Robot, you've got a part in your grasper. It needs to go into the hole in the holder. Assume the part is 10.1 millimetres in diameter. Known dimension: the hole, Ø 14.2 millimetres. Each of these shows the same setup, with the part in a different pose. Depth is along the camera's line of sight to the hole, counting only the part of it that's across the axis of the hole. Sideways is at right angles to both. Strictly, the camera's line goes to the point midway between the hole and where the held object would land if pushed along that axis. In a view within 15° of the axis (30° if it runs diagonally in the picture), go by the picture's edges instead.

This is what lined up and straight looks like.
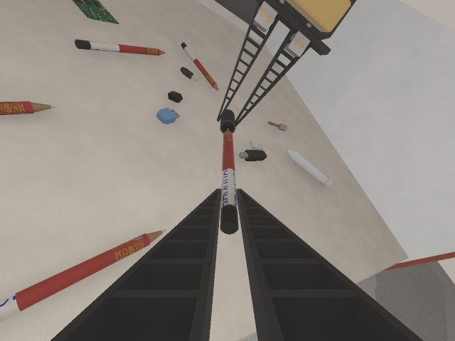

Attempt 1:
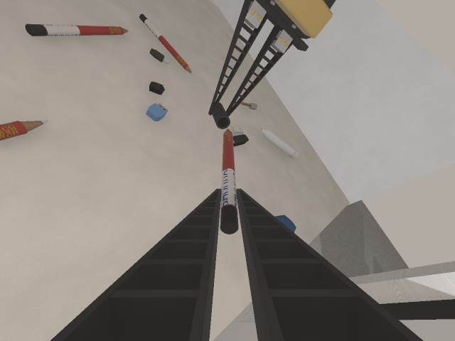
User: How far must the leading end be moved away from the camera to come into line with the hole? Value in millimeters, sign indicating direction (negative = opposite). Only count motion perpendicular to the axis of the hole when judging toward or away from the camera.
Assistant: 4.4
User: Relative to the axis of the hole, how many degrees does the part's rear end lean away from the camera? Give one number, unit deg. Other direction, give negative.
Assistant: -15
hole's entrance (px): (223, 122)
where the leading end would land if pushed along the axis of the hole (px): (223, 119)

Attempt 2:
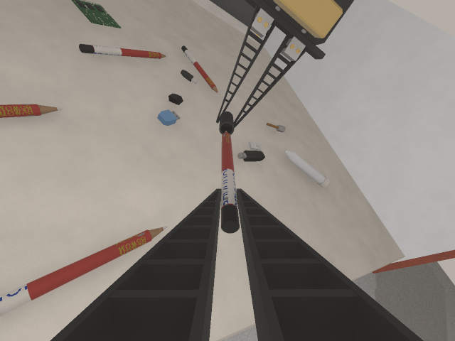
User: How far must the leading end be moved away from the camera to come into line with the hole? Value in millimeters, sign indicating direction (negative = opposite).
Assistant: 1.4
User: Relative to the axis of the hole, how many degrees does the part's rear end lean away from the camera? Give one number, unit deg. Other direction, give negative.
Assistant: -1
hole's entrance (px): (226, 129)
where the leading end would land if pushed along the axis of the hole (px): (226, 128)

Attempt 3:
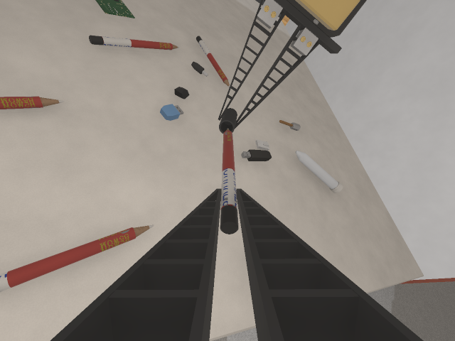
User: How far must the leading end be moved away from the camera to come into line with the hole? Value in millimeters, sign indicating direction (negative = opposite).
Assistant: -0.7
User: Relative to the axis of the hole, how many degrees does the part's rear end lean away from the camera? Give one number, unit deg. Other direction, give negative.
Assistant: -4
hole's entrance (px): (226, 127)
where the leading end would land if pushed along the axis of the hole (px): (227, 128)

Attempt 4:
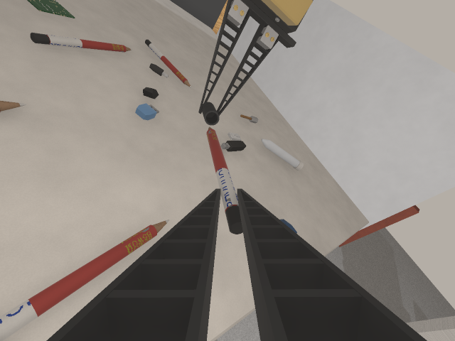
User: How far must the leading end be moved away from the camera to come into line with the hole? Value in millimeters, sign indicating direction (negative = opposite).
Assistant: -1.6
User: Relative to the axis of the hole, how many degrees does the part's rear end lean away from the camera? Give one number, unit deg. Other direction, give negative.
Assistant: 1
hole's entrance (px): (212, 118)
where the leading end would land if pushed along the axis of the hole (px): (207, 121)

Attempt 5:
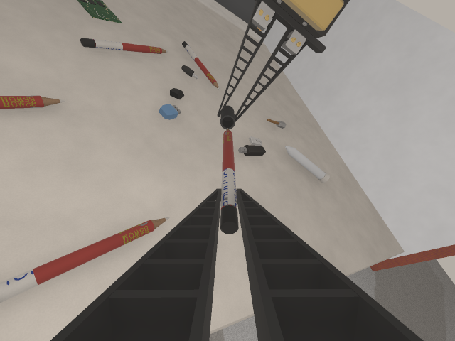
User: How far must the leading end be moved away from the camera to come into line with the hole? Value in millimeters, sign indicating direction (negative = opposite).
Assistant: -1.6
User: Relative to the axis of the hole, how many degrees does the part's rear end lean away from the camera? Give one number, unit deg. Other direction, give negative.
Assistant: 0
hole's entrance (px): (227, 122)
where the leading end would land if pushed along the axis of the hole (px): (227, 123)

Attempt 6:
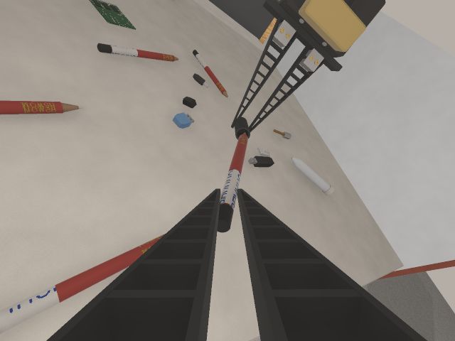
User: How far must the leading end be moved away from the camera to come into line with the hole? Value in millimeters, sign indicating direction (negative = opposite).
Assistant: 5.9
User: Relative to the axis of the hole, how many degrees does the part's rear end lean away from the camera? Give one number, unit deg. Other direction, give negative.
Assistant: -3
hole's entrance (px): (242, 134)
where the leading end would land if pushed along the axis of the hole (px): (244, 129)

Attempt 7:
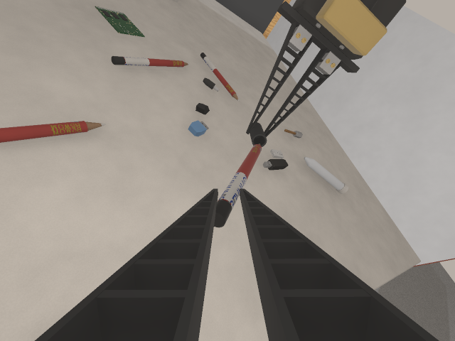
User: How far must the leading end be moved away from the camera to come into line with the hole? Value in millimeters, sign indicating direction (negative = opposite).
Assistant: 2.0
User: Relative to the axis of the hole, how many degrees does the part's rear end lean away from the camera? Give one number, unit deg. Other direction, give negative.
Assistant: -15
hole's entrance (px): (259, 141)
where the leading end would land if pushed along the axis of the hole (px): (258, 140)
